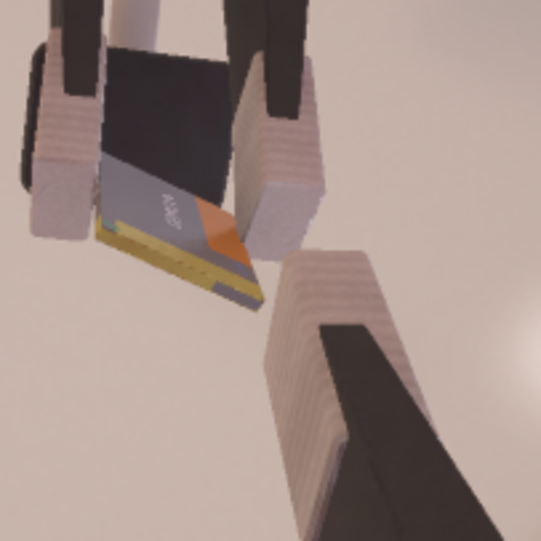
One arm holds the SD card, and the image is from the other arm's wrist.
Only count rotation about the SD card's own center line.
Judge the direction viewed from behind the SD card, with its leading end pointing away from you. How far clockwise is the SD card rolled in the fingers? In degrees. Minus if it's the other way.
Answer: -20

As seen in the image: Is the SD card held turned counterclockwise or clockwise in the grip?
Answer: clockwise
